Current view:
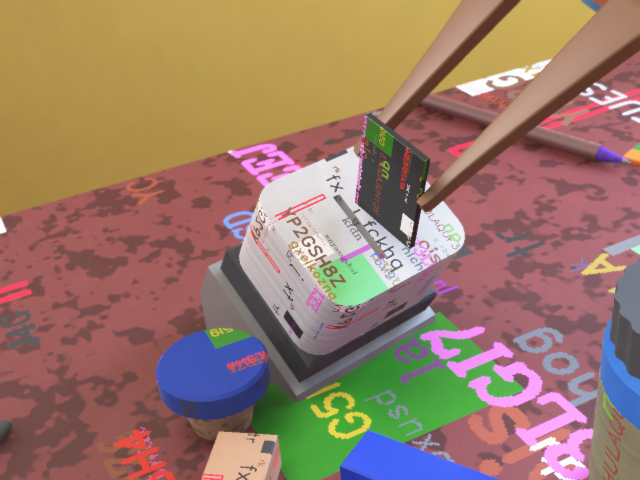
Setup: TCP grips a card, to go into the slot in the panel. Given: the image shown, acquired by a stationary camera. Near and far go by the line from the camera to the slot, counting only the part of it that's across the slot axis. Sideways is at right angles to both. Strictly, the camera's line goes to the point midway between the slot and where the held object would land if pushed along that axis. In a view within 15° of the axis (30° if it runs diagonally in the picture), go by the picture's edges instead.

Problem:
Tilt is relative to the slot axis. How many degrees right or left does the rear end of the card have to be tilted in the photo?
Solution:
16° right.
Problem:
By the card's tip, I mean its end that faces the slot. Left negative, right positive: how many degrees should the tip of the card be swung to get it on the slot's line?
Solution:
-16°
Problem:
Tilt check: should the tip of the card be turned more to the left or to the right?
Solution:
left
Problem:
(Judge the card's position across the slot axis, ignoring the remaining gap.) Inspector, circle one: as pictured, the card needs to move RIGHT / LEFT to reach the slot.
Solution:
Left
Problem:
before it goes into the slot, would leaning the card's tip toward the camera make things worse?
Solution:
yes
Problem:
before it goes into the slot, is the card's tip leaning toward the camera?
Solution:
yes
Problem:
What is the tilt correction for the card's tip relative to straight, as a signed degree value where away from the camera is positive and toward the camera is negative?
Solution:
+7°
